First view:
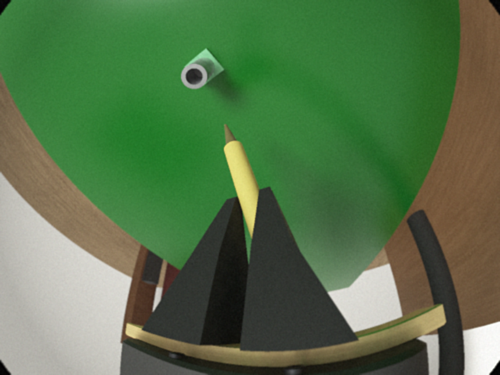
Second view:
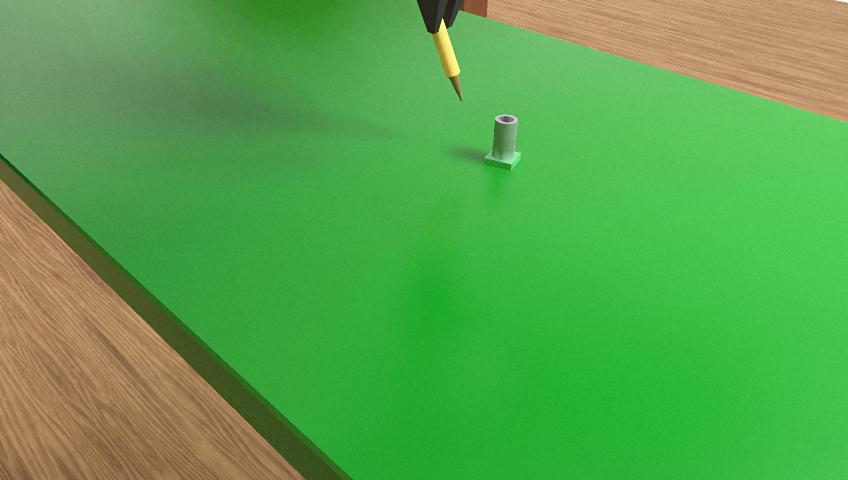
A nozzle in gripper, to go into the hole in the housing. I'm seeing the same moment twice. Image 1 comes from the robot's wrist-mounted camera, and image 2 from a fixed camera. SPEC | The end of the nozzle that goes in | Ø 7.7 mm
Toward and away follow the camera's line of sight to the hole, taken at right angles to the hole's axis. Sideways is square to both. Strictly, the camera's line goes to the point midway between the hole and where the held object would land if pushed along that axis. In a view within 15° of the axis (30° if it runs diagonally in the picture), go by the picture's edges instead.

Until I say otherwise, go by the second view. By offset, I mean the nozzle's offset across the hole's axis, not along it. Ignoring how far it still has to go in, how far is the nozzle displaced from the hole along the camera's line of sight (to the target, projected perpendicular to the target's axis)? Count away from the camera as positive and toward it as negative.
+16 mm
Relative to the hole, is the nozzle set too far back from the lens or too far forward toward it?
Too far back from the lens, 16 mm.
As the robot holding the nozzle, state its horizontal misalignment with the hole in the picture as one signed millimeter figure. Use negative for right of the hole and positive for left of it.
+33 mm
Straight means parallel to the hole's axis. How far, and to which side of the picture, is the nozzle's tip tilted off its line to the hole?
20° to the right
